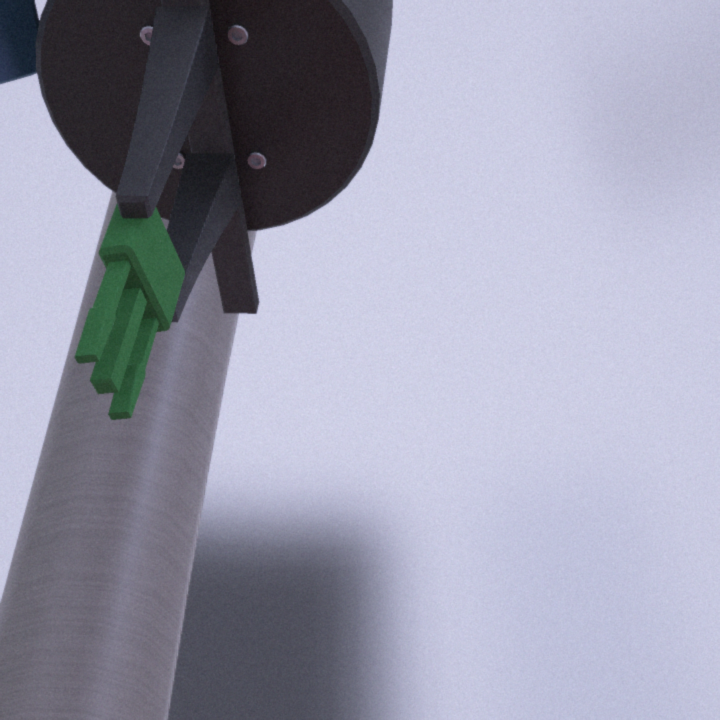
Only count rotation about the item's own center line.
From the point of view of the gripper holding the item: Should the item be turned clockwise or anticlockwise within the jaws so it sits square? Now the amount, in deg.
anticlockwise, 9°
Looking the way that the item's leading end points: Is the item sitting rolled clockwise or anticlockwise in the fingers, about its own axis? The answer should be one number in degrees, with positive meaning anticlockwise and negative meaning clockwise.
-9
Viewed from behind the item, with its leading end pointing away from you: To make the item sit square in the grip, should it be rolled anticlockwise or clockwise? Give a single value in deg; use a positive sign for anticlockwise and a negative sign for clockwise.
+9
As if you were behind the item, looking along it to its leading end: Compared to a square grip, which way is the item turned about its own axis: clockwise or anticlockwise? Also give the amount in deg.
clockwise, 9°
